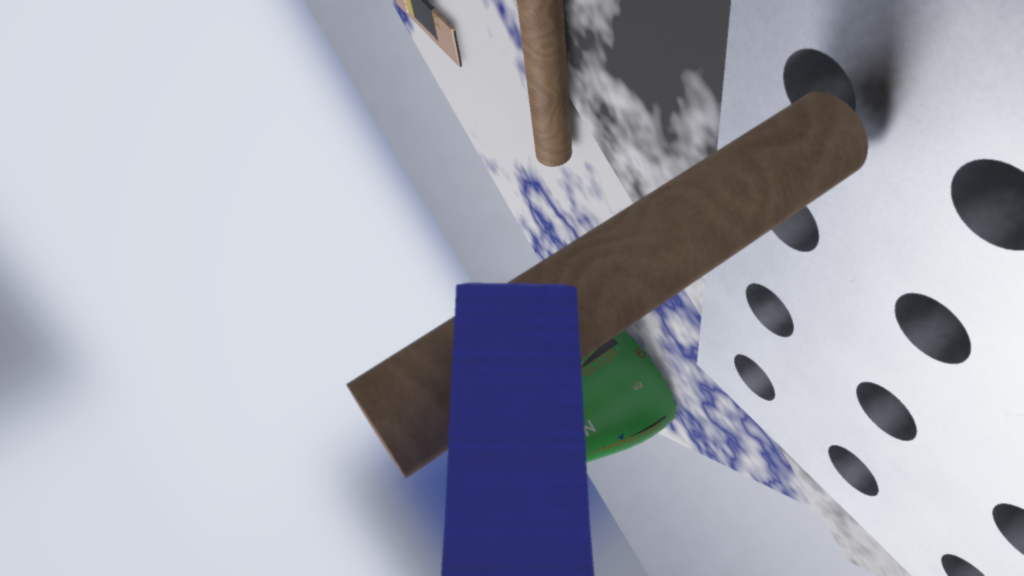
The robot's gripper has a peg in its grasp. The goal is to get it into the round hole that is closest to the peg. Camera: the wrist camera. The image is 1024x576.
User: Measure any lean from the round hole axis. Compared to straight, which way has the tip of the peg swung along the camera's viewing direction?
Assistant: Away from the camera
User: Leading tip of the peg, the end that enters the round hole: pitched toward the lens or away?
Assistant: Away
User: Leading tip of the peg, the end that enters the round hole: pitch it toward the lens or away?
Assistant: Toward the lens
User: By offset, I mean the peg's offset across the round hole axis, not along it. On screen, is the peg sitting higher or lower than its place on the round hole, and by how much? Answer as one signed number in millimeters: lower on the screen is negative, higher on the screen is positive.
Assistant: -7 mm
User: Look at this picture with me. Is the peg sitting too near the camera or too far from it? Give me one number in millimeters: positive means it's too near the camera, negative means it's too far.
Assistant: +2 mm
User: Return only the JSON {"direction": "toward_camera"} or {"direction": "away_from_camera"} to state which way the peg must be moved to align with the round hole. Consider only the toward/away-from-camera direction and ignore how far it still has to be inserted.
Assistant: {"direction": "away_from_camera"}
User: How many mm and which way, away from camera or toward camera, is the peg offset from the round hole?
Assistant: 2 mm toward the camera.
